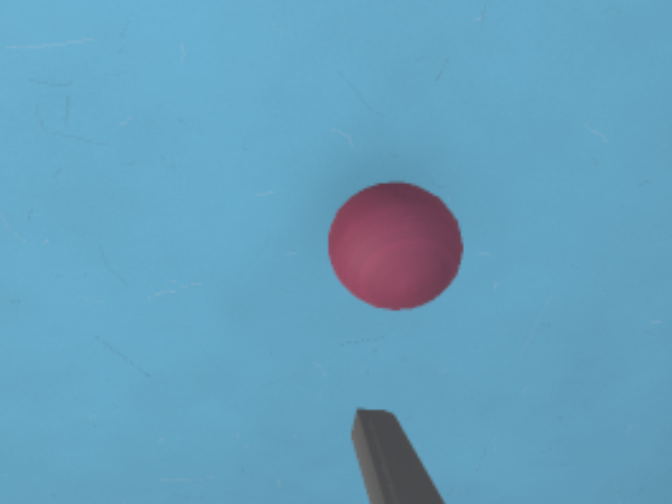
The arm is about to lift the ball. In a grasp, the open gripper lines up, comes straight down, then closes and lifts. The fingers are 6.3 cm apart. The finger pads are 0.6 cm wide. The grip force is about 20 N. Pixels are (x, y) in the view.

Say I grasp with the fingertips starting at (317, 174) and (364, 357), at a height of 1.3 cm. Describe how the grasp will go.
A finger catches its edge, and pushes it aside.
